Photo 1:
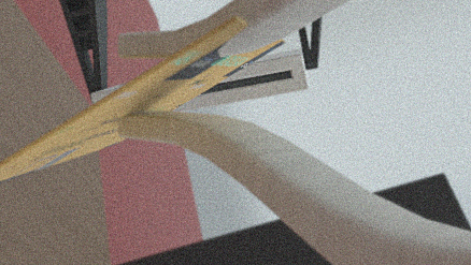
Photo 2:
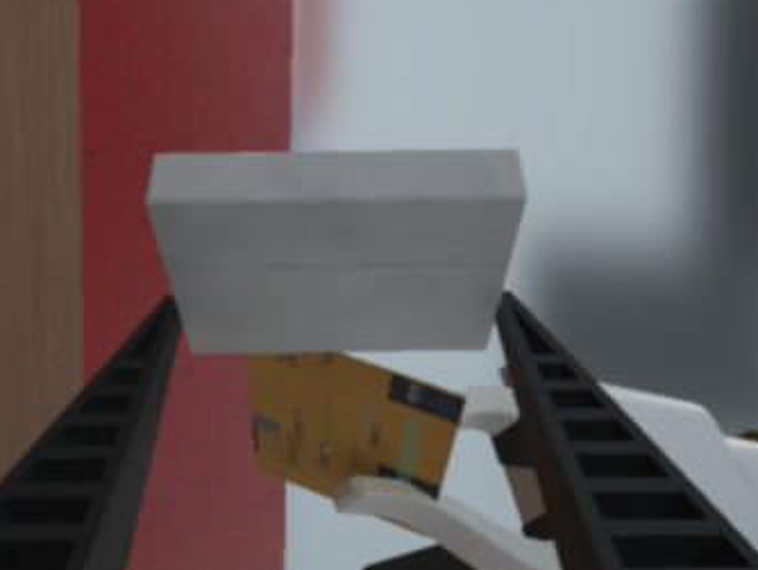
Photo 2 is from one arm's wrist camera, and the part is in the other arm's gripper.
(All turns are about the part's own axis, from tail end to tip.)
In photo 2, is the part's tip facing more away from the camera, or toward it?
toward
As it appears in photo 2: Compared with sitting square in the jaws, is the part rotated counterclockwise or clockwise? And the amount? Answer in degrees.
31 deg clockwise
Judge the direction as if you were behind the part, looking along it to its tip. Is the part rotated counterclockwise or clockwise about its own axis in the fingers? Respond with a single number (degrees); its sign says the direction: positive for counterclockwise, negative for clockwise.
31
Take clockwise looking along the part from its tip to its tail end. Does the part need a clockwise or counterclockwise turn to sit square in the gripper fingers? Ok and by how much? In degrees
31 deg counterclockwise
